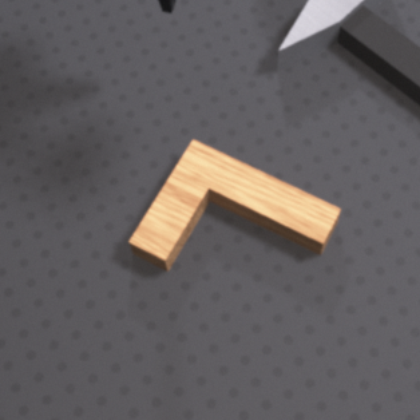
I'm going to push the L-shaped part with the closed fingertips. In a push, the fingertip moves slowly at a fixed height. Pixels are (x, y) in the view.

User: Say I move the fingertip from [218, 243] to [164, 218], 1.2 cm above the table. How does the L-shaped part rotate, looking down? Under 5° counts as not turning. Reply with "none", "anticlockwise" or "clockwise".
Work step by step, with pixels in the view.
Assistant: In the view, it goes mostly left.
The center of mass is at [227, 204].
The push's line passes below the center of mass.
Pushing left, below the center of mass, turns it clockwise.
Answer: clockwise
